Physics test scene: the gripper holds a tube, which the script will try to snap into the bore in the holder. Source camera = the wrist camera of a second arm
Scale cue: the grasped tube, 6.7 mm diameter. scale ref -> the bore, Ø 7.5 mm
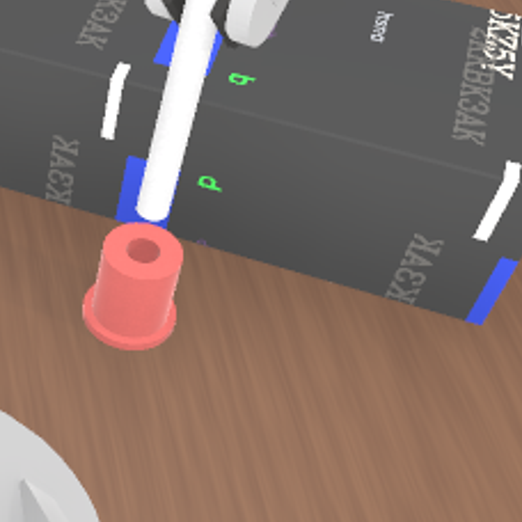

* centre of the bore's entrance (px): (143, 250)
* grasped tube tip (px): (152, 209)
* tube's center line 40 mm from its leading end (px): (192, 49)
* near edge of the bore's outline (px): (140, 262)
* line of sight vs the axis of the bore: 45°
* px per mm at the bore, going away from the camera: 3.2
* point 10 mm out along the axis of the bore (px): (150, 217)
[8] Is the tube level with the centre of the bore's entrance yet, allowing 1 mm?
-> no
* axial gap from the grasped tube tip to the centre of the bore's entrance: 12.4 mm
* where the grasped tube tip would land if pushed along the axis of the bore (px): (142, 251)
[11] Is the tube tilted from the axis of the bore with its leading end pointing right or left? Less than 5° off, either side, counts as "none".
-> none
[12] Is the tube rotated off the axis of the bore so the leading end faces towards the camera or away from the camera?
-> towards
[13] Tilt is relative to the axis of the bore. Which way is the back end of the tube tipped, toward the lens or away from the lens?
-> Away from the lens
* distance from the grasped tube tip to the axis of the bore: 0.2 mm
